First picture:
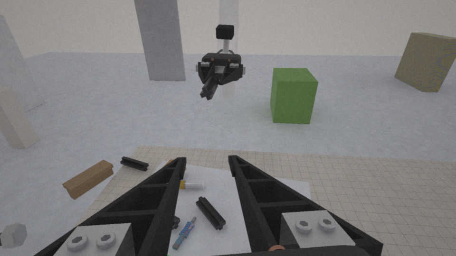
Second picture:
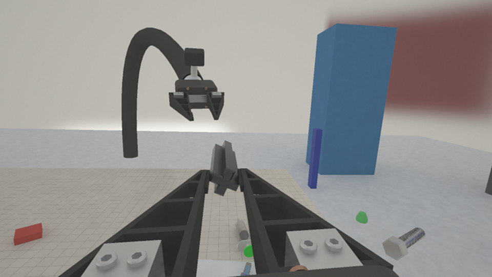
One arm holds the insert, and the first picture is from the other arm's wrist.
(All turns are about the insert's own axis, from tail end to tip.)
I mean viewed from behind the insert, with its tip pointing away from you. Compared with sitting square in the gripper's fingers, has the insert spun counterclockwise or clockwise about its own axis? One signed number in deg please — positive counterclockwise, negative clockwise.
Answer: -25
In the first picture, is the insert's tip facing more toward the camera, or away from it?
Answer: Toward
